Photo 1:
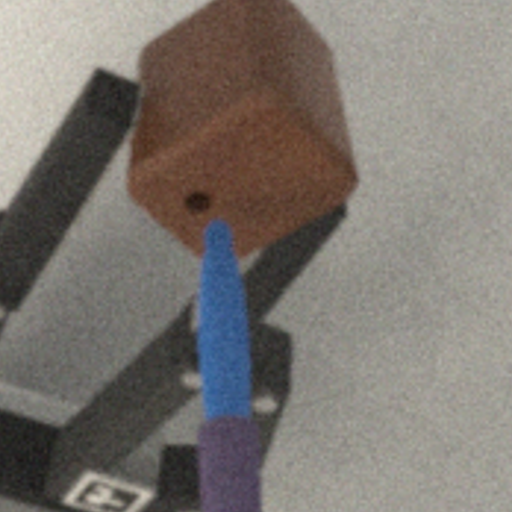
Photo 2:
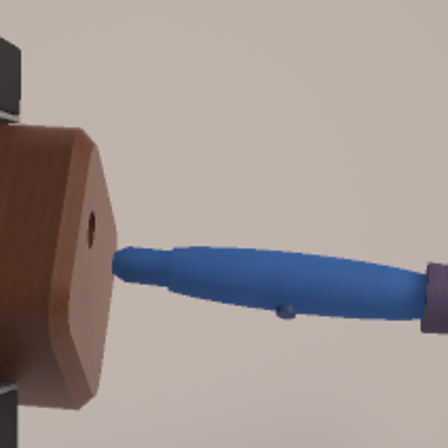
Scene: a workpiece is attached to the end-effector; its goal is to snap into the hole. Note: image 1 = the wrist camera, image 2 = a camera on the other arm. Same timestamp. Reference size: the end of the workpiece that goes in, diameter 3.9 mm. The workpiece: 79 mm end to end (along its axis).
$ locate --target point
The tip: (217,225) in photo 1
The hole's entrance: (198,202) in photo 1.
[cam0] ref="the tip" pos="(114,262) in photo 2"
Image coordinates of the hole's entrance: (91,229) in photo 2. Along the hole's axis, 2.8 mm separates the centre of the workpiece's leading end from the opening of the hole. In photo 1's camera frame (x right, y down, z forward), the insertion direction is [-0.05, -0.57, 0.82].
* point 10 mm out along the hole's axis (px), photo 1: (198,252)
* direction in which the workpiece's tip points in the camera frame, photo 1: [-0.07, -0.61, 0.79]
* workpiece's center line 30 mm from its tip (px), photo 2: (394,293)
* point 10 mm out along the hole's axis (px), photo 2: (182,235)
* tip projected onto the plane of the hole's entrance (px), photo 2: (88,261)
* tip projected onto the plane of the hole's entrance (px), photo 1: (217,212)
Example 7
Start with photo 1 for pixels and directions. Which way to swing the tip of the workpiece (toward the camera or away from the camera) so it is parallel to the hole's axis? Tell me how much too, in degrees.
away, 2.7°
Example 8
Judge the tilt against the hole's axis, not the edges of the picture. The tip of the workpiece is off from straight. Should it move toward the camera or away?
away
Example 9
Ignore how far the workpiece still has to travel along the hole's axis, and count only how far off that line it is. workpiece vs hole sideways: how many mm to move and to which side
2.8 mm, left
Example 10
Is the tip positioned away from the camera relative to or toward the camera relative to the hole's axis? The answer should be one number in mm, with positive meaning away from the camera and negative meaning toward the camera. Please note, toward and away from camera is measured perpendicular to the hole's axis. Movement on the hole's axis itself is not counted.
2.0
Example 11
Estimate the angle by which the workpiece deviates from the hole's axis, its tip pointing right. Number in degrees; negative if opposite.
-1.1
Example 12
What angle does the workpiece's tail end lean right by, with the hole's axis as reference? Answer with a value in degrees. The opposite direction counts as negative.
1.1
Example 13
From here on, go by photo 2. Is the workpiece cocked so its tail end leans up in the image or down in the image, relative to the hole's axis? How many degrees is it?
down, 2.2°
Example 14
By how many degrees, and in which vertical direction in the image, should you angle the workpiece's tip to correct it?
2.2° down
